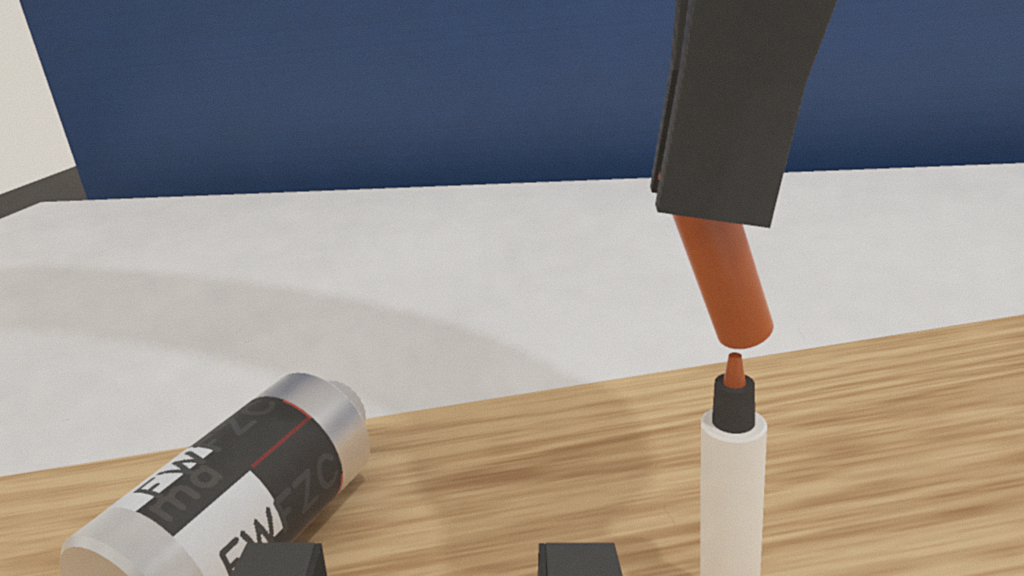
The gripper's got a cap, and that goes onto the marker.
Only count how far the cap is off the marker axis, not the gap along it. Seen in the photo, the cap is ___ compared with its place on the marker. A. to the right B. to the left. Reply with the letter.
A
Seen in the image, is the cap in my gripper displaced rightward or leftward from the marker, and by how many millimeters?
Rightward, 2 mm
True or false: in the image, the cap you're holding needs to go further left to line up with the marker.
True
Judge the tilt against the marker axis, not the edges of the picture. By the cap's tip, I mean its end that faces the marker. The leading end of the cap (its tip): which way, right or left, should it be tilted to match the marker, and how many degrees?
Left, 15°
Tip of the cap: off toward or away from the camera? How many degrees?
Away, 15°
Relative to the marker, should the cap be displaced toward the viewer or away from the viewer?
Toward the viewer
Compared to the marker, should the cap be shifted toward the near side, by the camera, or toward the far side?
Toward the near side, 6 mm.
